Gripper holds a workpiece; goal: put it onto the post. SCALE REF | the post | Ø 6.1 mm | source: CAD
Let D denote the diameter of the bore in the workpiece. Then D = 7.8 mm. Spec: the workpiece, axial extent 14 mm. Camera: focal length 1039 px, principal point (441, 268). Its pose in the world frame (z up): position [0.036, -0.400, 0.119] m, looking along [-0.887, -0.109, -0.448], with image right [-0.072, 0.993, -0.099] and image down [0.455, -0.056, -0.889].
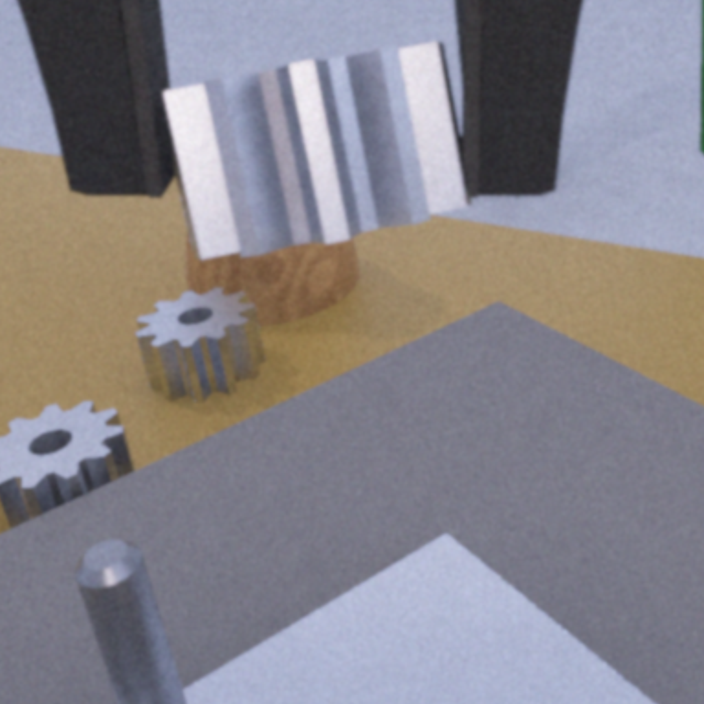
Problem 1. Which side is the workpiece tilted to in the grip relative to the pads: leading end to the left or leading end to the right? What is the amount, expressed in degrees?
10° right

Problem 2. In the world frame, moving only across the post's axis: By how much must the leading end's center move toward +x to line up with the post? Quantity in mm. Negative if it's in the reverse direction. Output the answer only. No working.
14

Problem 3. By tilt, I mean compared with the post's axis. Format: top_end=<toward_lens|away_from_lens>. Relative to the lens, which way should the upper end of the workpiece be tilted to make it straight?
top_end=toward_lens

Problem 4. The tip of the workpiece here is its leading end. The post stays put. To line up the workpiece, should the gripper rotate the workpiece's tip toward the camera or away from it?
Rotate the tip 18° away from the camera.

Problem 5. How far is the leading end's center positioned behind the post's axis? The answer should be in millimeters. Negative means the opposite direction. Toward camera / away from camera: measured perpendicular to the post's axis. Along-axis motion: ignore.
4

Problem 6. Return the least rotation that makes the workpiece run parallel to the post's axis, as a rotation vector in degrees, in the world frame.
[-6, 17, 0]

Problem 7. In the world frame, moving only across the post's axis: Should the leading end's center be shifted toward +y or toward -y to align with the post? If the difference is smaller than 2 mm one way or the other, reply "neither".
-y

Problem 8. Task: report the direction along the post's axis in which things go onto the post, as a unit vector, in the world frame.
[0.00, 0.00, -1.00]
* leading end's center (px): (334, 225)
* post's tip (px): (105, 554)
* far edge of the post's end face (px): (105, 540)
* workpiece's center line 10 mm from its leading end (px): (311, 115)
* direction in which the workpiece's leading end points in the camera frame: [0.18, 0.97, 0.16]
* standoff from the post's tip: 25 mm
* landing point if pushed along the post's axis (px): (370, 453)
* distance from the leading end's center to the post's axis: 27 mm
